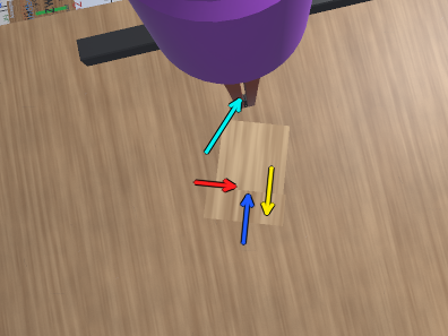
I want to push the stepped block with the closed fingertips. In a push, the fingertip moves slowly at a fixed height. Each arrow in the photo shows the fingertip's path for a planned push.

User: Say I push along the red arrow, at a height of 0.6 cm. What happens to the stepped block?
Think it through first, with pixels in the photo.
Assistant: The push goes from (195, 182) to (233, 186).
In the photo, it goes mostly right.
The center of mass is at (249, 187).
The push's line passes through the center of mass.
Pushing right, through the center of mass, slides it with almost no turn.
Answer: It slides along with almost no turn.
